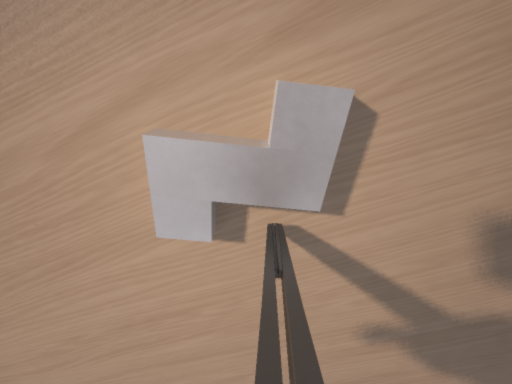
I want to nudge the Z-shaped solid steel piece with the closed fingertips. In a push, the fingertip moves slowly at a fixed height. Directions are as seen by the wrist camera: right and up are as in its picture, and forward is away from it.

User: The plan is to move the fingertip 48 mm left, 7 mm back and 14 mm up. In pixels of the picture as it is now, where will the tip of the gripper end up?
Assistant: [181, 202]

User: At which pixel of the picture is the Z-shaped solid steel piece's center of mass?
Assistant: [239, 171]

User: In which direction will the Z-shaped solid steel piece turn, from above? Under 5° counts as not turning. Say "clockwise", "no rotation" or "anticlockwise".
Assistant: clockwise

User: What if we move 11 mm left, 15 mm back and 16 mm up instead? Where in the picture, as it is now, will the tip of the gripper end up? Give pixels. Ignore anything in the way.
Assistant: [253, 198]

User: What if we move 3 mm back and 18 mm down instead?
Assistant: [274, 262]
